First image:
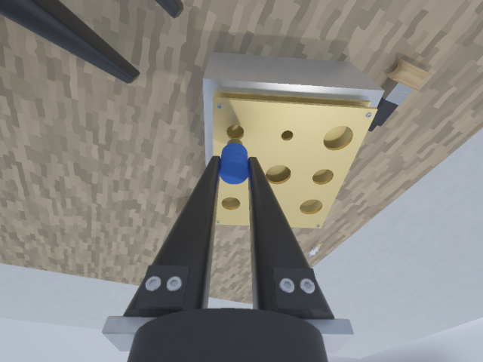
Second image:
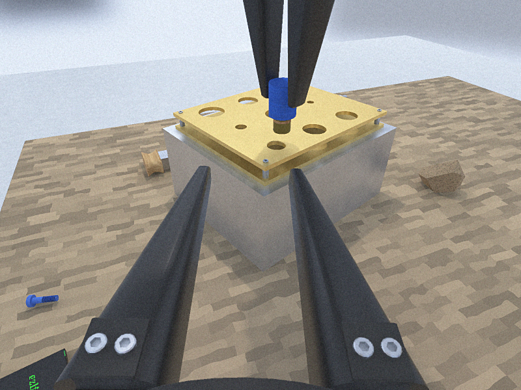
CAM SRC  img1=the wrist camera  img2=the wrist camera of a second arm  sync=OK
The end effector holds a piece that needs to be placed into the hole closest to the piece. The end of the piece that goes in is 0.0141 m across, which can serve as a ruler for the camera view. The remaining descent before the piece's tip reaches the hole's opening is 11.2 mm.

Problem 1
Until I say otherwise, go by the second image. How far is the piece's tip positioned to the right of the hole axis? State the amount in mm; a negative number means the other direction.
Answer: +4

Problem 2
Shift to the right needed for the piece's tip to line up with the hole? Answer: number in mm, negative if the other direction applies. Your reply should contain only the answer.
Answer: -4

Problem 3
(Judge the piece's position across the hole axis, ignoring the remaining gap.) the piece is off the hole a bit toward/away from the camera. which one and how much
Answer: away, 4 mm

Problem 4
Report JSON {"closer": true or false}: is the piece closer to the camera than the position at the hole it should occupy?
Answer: {"closer": false}
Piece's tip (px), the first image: [234, 145]
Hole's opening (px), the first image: [235, 132]
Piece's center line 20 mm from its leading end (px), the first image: [234, 158]
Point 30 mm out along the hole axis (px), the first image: [234, 152]
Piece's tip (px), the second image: [281, 130]
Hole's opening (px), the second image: [276, 145]
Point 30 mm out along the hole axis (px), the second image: [277, 110]
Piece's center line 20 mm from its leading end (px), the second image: [282, 106]
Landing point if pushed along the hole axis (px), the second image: [281, 143]
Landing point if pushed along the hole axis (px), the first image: [234, 138]

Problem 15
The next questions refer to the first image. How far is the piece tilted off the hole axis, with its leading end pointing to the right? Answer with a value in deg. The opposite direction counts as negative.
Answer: 0
